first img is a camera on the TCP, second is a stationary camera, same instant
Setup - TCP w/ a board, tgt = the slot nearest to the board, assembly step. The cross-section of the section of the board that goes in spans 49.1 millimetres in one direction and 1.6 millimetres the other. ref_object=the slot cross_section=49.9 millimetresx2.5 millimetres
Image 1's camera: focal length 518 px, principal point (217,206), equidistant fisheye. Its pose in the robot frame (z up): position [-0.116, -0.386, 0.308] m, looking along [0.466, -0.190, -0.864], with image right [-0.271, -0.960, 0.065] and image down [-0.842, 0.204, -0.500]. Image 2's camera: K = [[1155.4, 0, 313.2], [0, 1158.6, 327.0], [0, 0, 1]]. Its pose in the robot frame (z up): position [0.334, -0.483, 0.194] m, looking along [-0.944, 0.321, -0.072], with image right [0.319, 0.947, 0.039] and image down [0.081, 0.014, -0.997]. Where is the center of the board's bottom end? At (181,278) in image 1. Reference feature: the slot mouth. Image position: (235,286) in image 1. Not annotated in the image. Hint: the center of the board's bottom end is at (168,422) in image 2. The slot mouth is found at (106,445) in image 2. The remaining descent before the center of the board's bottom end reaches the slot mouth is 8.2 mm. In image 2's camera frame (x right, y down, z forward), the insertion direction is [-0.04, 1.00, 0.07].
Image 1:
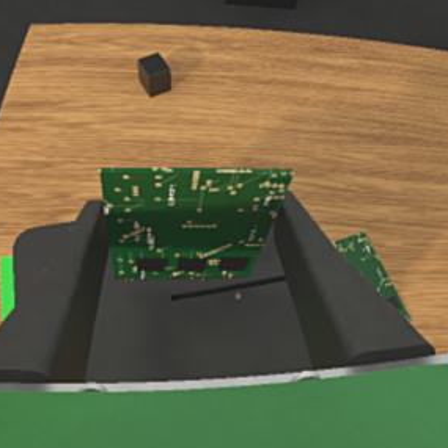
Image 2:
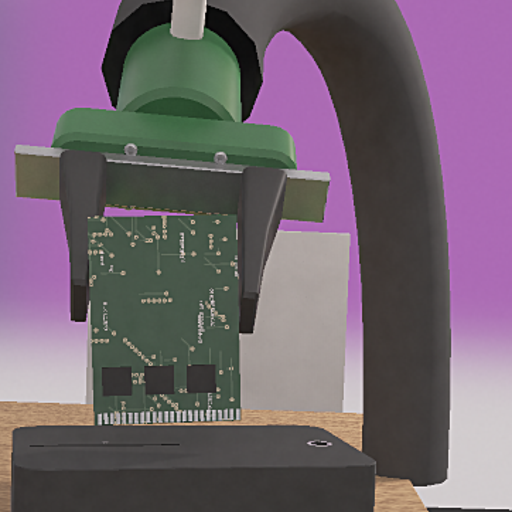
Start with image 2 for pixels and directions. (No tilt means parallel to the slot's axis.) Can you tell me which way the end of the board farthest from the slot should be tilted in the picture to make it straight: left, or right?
Right
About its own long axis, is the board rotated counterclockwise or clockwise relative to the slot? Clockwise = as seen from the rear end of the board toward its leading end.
Clockwise
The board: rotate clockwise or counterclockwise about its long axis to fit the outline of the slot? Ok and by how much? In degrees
Counterclockwise, 8°
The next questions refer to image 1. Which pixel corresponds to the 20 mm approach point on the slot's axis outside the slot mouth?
(241,266)
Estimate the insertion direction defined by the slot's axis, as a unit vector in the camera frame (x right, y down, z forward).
[-0.06, 0.50, 0.86]
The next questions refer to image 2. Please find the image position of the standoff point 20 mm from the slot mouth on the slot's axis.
(107,386)
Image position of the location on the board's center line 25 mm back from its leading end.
(166,348)
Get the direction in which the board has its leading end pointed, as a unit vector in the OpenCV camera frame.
[0.02, 1.00, 0.09]
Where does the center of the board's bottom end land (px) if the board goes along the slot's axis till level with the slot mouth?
(167,447)
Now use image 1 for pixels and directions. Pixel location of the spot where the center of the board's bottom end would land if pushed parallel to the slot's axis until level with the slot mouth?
(181,286)
